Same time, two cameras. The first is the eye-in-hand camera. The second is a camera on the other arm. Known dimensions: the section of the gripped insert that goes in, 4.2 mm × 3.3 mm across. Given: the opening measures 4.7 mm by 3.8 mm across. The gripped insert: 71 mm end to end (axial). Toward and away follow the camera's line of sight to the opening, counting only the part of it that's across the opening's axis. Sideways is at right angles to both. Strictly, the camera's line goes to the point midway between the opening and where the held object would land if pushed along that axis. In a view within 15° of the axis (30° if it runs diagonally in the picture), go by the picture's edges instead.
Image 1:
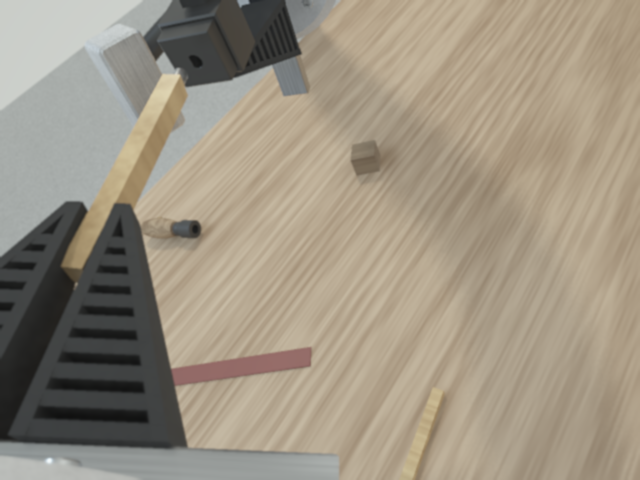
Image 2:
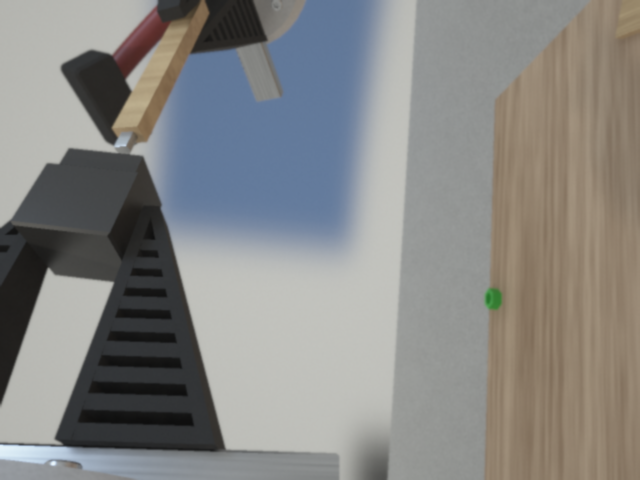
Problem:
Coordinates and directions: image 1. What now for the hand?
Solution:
Twist the gripped insert 12° anticlockwise, as seen from its rear end. Move the gripped insert 2.0 mm to the right and 1.2 mm away from the viewer. Then push it straight in.
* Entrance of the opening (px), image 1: (195, 61)
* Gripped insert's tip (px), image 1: (181, 73)
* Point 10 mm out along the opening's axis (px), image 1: (185, 82)
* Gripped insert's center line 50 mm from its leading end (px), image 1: (116, 202)
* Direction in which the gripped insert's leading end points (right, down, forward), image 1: [0.16, -0.82, 0.55]
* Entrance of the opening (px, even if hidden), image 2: (118, 176)
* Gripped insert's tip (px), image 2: (122, 149)
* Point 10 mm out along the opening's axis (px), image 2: (132, 148)
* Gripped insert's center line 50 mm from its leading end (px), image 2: (178, 40)
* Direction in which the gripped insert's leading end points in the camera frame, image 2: [-0.12, 0.81, -0.58]
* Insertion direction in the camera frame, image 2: [-0.12, 0.81, -0.58]
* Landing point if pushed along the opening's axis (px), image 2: (109, 174)
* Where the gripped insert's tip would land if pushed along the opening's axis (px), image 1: (190, 55)
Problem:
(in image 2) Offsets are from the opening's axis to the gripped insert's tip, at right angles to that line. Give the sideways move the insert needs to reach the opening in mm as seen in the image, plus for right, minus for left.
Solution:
+2.1 mm
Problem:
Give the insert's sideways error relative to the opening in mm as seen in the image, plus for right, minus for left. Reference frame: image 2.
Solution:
-2.1 mm
